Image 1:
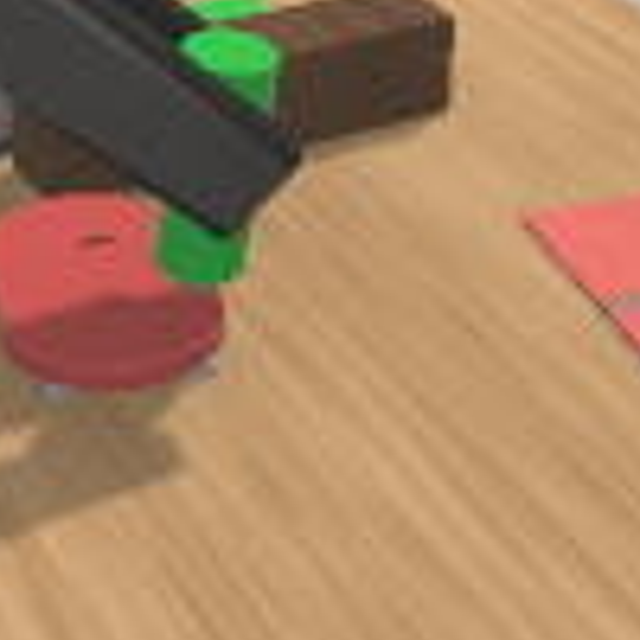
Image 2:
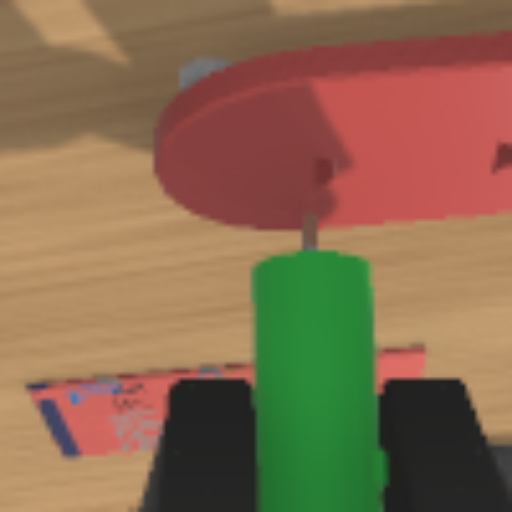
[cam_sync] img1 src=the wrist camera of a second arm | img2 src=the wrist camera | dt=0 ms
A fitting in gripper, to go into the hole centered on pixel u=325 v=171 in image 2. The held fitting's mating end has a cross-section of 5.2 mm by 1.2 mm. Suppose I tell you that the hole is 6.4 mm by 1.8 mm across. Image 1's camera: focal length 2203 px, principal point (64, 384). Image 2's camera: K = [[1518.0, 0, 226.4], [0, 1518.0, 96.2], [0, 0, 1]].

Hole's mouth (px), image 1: (124, 301)
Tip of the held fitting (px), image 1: (194, 293)
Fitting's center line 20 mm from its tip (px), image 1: (215, 157)
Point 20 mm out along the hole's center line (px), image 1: (119, 162)
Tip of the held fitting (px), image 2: (310, 220)
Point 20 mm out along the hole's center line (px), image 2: (350, 379)
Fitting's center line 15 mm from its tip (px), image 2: (314, 374)
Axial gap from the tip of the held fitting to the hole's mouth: 0.5 mm
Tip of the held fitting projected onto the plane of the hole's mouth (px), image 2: (309, 215)
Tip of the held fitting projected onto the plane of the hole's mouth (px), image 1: (194, 296)
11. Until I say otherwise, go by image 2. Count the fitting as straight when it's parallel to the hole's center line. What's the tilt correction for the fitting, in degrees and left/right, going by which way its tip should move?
5° left
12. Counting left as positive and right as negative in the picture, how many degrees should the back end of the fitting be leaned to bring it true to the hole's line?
-5°
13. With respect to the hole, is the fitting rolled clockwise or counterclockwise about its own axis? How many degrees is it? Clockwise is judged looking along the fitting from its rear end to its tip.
Hard to tell from this view: somewhere between 18° clockwise and 20° counterclockwise. A closer look or another angle would help.
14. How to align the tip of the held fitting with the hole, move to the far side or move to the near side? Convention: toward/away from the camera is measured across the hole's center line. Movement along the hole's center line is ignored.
Near side
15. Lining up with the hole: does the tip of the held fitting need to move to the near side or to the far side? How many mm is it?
8.8 mm to the near side
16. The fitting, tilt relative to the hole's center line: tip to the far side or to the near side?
Near side
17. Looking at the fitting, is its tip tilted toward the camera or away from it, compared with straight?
toward
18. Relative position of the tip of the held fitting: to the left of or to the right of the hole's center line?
Left
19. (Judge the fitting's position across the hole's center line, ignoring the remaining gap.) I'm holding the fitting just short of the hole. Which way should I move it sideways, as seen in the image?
Right.
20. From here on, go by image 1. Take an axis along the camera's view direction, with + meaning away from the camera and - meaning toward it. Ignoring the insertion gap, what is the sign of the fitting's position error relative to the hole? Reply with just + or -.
+
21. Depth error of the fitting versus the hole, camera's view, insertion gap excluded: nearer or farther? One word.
farther
